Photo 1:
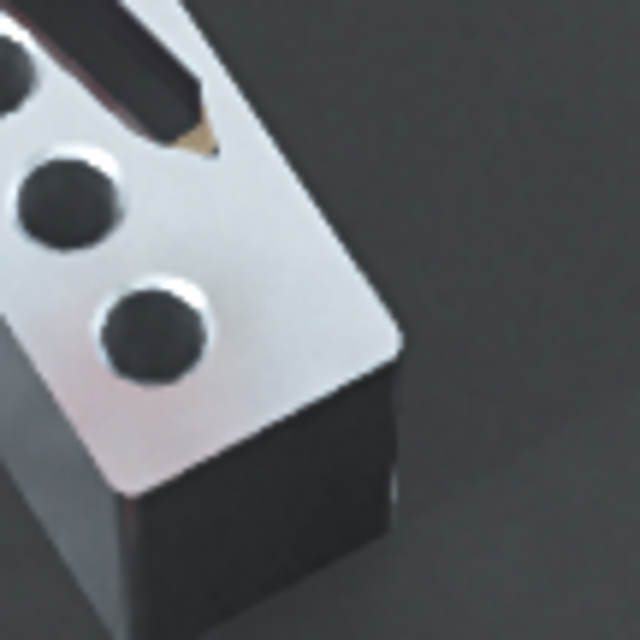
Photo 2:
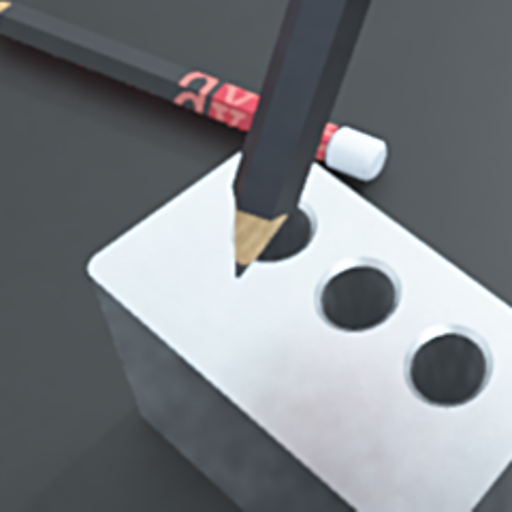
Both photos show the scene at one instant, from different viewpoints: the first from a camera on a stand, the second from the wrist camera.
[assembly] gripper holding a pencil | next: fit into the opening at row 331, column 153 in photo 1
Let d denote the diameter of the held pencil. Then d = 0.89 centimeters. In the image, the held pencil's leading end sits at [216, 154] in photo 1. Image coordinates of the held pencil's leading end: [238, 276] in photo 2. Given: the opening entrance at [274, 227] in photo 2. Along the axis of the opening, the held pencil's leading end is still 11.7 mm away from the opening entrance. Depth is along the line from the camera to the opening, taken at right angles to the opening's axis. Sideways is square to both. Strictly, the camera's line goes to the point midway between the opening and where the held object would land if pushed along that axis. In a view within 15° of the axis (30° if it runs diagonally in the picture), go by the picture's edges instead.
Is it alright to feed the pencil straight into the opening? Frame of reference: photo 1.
Not yet. Swing the pencil's top 20 degrees right and 6 degrees to the far side, pivoting on its lower end. Move the pencil 7 mm left and 14 mm to the near side. Then guide it straight in.
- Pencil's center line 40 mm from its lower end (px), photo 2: [317, 38]
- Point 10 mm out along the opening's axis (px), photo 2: [269, 188]
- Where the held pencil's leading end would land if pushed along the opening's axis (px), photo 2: [246, 320]
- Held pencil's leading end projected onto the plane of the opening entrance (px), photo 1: [217, 206]
